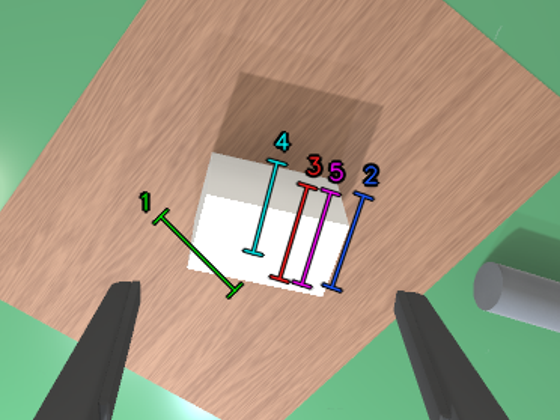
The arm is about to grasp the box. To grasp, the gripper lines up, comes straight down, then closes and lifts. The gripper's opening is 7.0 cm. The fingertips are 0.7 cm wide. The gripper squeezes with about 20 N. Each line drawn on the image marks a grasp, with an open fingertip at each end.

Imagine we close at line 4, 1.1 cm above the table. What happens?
It's held firmly, and lifts cleanly.
